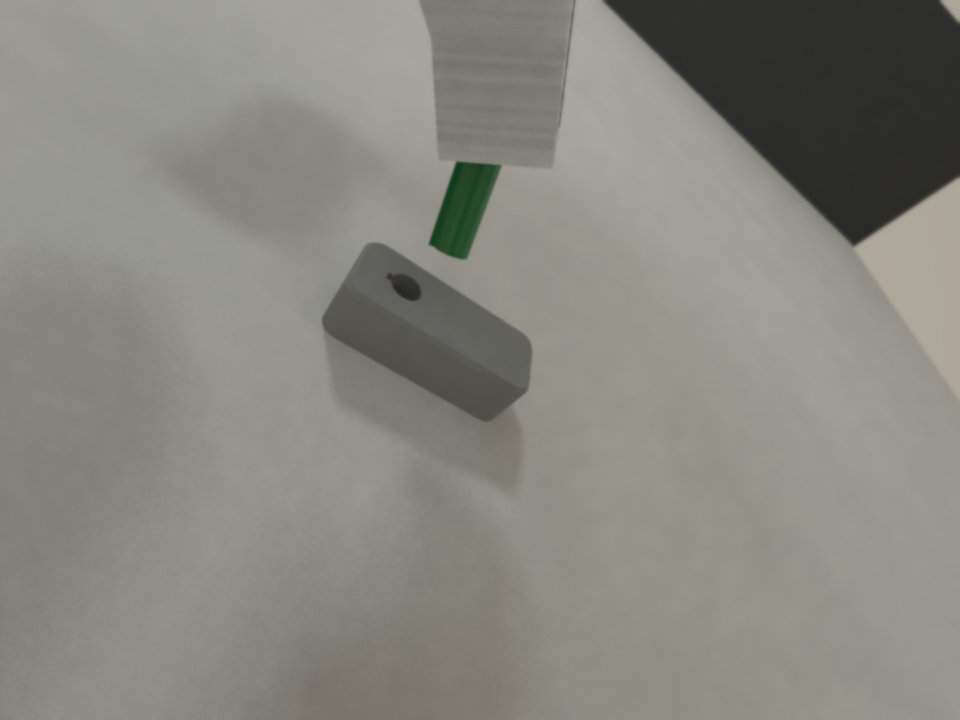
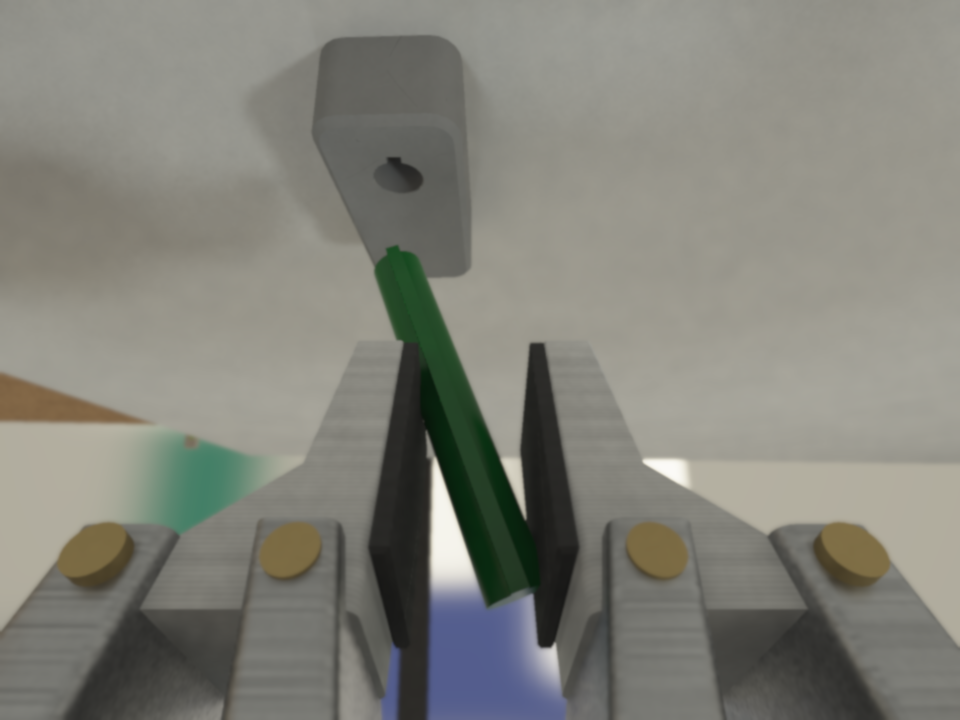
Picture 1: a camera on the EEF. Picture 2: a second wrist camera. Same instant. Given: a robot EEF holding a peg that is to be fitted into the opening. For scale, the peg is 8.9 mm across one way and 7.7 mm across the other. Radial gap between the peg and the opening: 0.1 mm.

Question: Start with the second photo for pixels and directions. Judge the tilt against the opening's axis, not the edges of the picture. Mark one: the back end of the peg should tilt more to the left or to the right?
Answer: left

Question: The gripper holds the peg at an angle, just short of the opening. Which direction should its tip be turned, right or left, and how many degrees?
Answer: Right, 16.8 degrees

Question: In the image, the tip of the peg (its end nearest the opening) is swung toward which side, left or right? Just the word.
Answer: left

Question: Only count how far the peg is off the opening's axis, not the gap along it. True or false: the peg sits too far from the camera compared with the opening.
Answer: True

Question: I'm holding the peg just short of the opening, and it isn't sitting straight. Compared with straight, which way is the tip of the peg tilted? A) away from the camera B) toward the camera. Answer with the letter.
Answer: A
